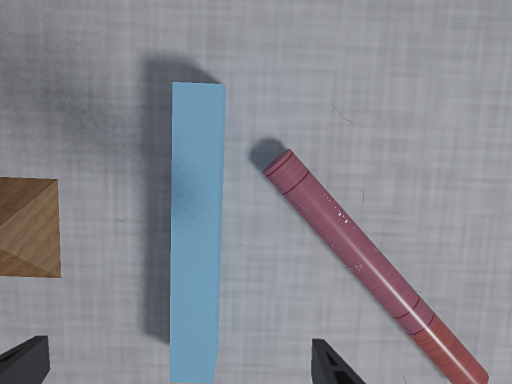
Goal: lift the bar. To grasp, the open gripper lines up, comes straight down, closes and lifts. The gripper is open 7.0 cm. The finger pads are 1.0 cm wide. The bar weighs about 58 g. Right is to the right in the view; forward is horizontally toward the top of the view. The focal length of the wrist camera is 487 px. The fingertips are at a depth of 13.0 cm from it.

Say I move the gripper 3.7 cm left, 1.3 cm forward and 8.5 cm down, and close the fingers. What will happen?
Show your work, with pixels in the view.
Open fingertips: [44, 226] and [205, 228]
Their height above the table: 1.2 cm
Way in: a finger hits the bar at [209, 249].
Answer: A finger hits the bar on the way in.

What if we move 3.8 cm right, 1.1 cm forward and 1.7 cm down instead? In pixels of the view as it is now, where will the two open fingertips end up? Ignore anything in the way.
[196, 289] and [431, 292]
